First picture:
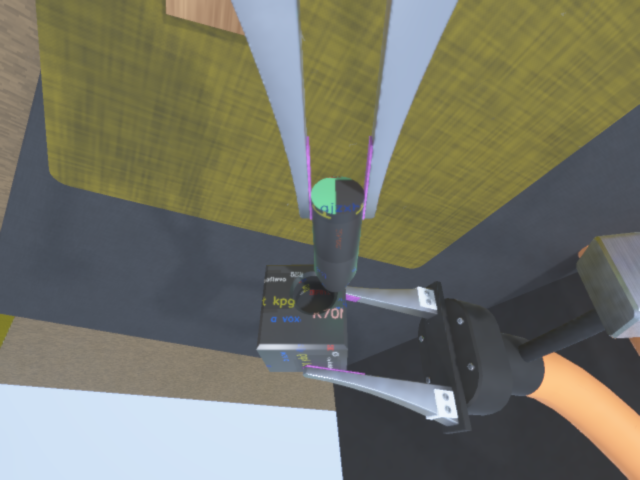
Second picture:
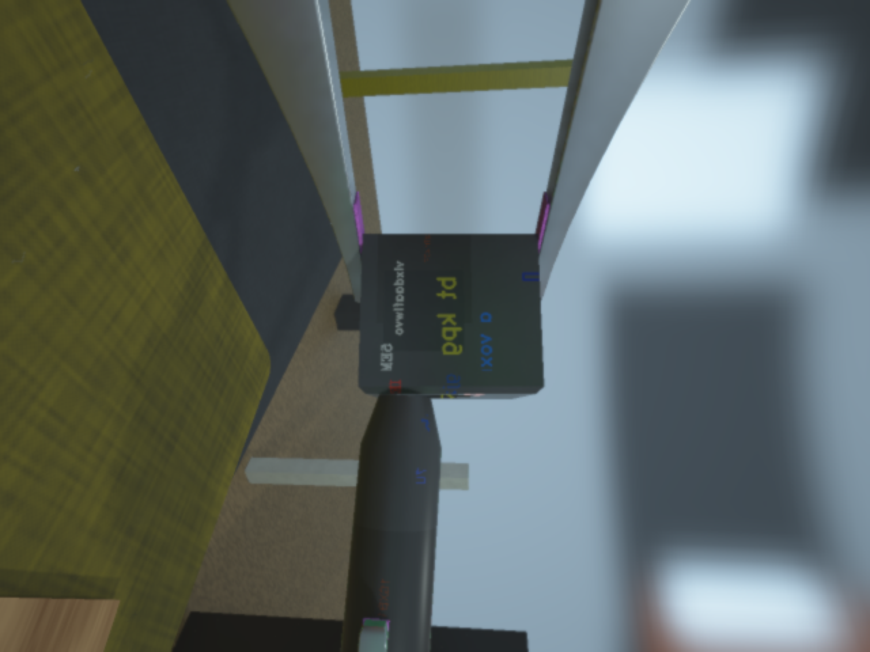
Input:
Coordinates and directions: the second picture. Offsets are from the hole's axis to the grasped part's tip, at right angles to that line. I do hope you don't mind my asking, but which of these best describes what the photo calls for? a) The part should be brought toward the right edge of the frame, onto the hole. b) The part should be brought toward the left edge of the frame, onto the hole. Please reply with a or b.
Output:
a
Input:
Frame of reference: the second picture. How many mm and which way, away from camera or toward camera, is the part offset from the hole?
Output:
12.4 mm toward the camera.
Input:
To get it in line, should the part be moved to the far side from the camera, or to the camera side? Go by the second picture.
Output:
To the far side from the camera, 12.4 mm.
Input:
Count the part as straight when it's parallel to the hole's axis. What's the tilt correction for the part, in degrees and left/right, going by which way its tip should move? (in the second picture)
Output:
4° left
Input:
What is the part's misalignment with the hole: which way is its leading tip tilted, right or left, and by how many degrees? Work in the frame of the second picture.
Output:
Right, 4 degrees
